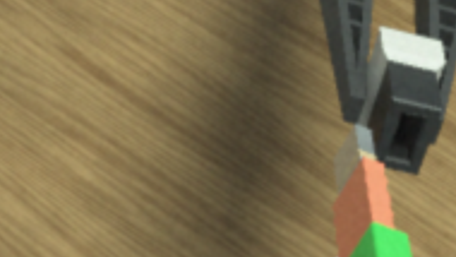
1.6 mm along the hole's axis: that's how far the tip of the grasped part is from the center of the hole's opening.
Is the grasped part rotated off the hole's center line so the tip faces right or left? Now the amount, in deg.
3° left

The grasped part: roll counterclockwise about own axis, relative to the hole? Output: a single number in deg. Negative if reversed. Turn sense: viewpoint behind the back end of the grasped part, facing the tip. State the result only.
-12

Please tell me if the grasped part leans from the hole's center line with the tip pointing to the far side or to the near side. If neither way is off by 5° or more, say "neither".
neither

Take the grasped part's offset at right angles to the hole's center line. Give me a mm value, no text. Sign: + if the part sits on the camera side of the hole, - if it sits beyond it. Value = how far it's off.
1

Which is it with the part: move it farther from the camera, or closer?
Move it farther from the camera, 1 mm.

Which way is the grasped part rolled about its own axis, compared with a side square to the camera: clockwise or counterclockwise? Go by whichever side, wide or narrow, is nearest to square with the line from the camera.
Clockwise

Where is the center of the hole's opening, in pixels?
(405, 138)

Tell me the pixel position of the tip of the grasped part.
(351, 143)

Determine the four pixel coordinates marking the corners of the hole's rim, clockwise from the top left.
(402, 113), (425, 118), (409, 162), (386, 157)

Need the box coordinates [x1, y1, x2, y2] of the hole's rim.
[386, 113, 425, 162]

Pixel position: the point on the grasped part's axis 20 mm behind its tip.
(360, 205)

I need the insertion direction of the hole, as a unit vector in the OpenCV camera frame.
[-0.04, -0.65, 0.76]

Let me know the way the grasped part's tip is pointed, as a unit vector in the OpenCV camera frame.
[-0.09, -0.65, 0.75]

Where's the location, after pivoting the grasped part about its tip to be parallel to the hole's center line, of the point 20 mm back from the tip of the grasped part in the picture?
(355, 204)

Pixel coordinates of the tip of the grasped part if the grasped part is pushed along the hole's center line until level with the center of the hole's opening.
(351, 139)
